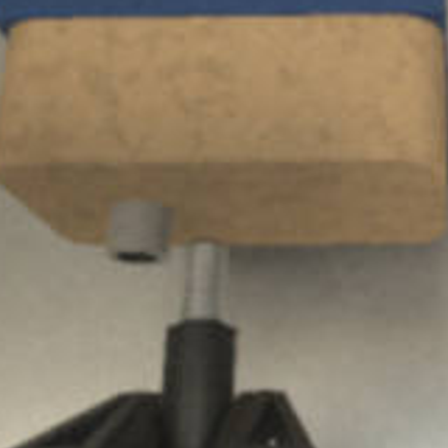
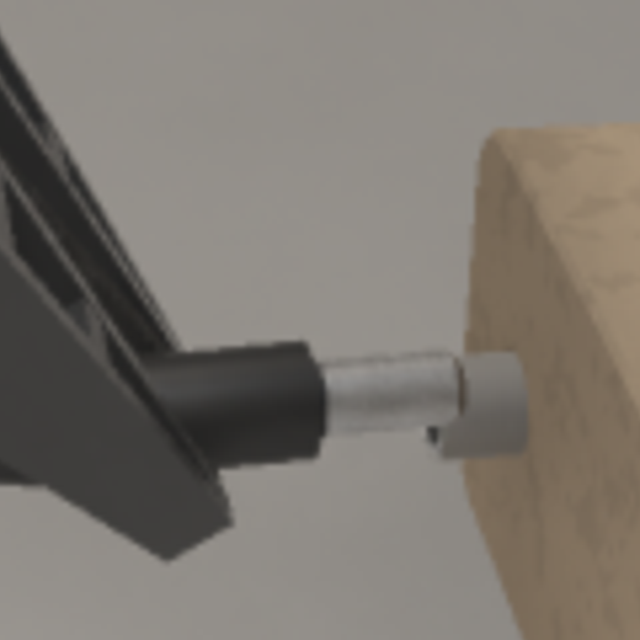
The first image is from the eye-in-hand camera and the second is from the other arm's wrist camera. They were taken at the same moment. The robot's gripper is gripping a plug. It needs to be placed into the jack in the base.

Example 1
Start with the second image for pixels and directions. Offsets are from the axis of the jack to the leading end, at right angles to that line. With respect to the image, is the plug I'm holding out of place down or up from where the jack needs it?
up
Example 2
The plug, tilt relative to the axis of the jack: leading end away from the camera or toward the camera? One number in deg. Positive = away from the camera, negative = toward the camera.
1.3
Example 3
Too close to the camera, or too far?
Too close.
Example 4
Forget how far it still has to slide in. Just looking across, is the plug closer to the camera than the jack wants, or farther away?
closer
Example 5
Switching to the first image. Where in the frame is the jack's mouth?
(137, 257)
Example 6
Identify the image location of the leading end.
(206, 243)
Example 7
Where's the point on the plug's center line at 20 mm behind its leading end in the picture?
(197, 404)
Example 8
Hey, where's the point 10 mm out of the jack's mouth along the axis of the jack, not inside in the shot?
(129, 330)
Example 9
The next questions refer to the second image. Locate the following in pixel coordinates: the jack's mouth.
(431, 409)
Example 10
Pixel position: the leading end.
(459, 385)
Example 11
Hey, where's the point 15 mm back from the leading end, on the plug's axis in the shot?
(253, 405)
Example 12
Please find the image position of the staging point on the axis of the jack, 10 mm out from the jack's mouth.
(306, 420)
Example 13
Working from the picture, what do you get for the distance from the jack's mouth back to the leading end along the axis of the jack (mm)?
1 mm
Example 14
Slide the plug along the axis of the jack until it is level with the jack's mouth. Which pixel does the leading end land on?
(478, 384)
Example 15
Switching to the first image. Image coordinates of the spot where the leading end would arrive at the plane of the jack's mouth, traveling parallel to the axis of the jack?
(207, 232)
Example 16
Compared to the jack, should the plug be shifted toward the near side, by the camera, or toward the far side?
Toward the far side, 14 mm.
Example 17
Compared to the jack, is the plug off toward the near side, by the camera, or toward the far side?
Toward the near side, 14 mm.
